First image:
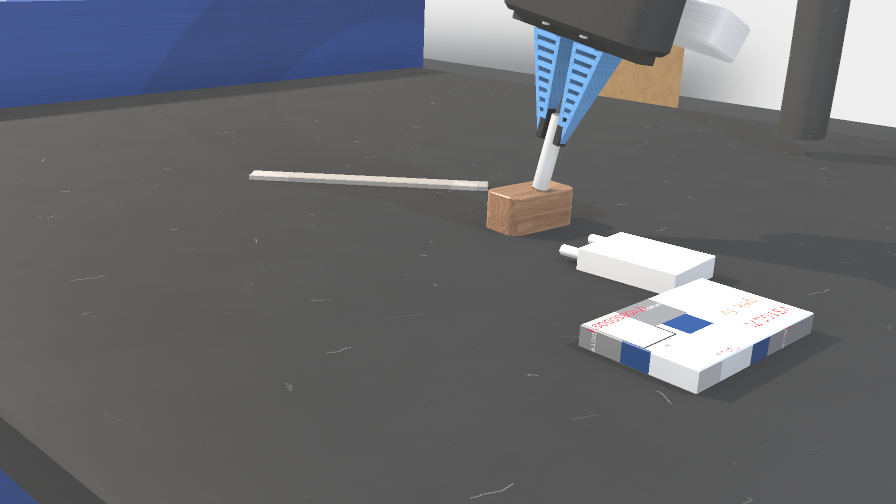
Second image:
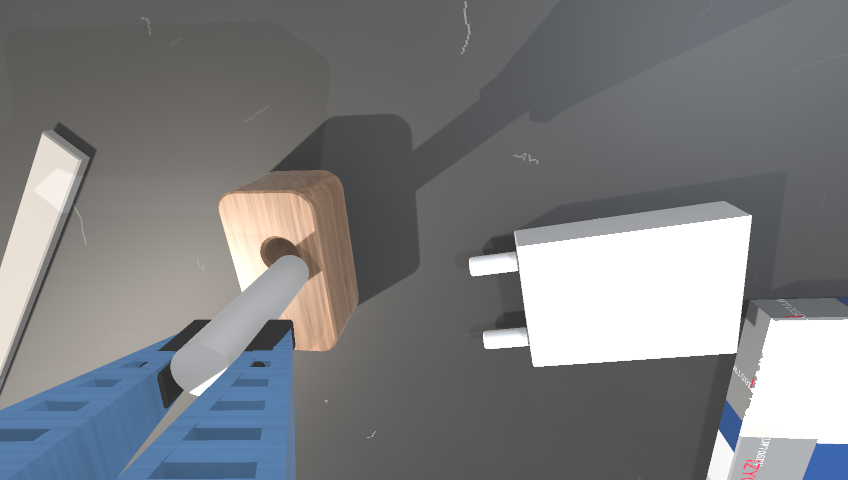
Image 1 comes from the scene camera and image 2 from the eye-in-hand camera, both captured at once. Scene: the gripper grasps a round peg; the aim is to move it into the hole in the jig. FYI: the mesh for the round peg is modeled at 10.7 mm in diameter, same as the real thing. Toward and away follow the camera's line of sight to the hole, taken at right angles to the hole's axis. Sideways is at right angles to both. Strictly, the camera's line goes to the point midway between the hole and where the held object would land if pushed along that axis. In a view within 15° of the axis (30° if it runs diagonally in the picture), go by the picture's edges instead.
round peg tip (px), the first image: (540,187)
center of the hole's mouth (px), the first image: (541,187)
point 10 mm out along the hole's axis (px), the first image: (542,172)
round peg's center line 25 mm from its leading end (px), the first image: (550,151)
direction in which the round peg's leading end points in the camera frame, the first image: [-0.23, 0.91, 0.35]
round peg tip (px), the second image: (291,271)
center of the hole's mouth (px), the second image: (280,255)
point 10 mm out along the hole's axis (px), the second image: (263,271)
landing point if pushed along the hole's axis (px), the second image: (293,269)
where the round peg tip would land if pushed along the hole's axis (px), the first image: (539,189)
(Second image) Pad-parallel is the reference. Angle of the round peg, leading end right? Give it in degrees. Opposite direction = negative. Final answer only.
0
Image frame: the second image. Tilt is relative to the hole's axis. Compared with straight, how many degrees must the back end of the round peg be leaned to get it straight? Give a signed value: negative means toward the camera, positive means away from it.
+11°
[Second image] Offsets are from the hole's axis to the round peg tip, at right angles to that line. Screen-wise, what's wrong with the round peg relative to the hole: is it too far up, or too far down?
It's too far down on the screen.
